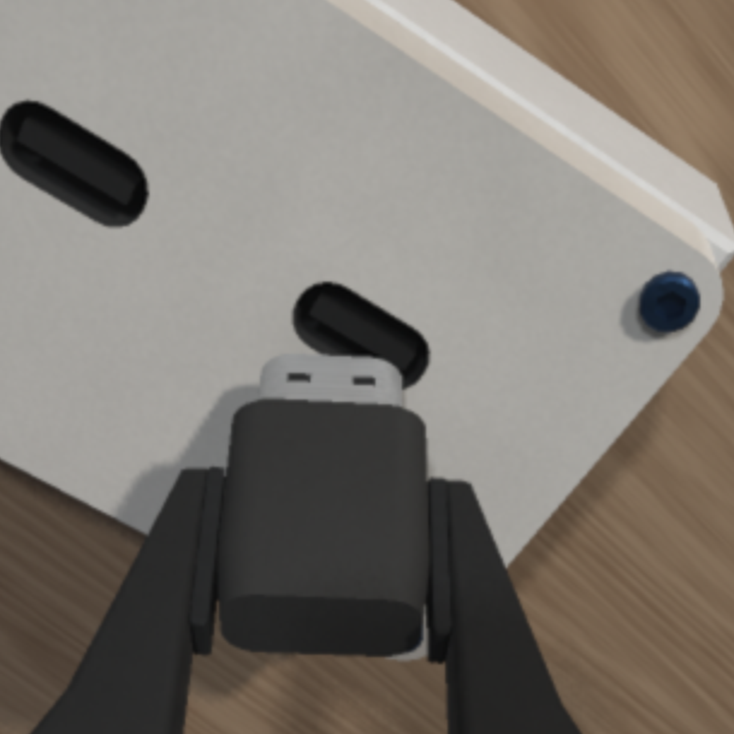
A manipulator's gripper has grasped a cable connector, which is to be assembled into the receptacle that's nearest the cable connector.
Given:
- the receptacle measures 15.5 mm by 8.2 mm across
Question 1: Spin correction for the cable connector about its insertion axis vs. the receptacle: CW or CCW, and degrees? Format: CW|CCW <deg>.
CW 26
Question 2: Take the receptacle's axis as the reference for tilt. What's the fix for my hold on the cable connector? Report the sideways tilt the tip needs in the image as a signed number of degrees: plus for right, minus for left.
11°
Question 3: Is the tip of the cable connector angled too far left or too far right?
Too far left
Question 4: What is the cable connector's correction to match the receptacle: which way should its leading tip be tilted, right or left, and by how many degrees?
Right, 11 degrees
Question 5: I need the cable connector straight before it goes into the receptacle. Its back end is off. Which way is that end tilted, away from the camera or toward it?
Away from the camera.
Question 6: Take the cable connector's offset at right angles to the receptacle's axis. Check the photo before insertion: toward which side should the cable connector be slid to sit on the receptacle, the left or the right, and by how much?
The right, 1.6 mm
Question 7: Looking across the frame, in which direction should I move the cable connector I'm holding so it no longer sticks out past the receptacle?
To the right.
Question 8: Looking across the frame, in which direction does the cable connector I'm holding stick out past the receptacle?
To the left.
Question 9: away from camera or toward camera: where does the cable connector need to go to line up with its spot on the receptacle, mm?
toward camera, 3.8 mm
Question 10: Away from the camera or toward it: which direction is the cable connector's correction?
Toward the camera.
